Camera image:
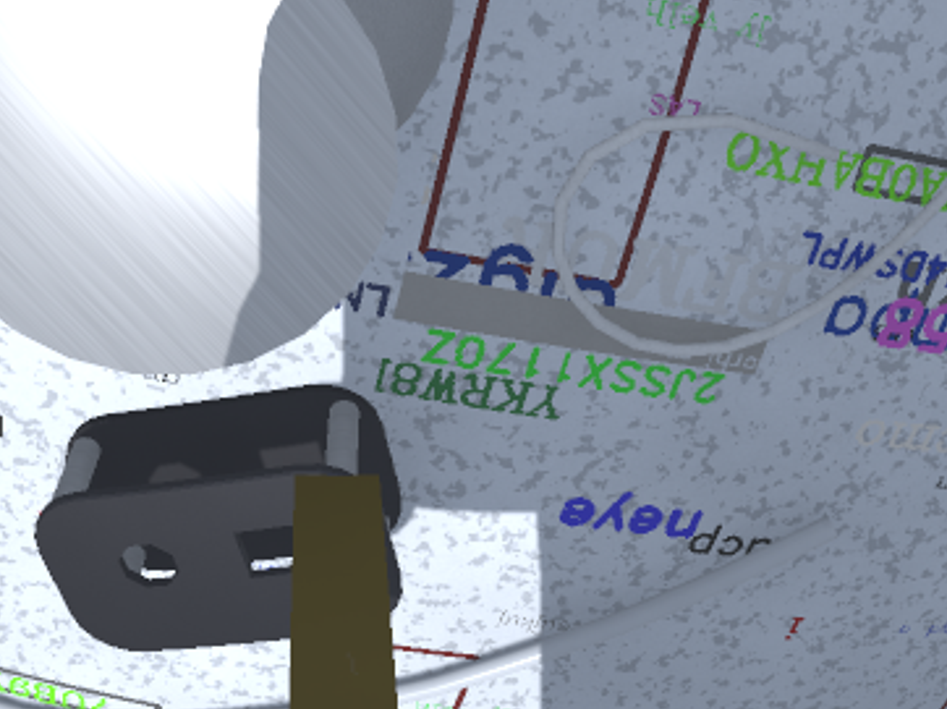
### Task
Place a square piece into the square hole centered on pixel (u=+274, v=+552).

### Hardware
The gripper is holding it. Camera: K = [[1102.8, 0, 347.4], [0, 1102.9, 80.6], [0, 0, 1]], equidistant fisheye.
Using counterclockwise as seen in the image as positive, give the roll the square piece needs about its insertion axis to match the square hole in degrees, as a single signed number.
14
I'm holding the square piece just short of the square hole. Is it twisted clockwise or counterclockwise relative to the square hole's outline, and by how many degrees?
Clockwise, 14 degrees.
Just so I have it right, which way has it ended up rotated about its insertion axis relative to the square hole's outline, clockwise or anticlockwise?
Clockwise
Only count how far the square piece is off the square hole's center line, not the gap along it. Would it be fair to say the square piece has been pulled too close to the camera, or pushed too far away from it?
pulled
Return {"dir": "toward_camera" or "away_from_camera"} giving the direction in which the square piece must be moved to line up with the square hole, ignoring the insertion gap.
{"dir": "away_from_camera"}
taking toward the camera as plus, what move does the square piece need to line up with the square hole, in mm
-40 mm
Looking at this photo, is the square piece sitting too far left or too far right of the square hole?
It's sitting too far right.
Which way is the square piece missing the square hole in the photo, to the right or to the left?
It's missing it to the right.
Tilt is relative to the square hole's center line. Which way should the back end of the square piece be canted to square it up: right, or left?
It should be canted left.
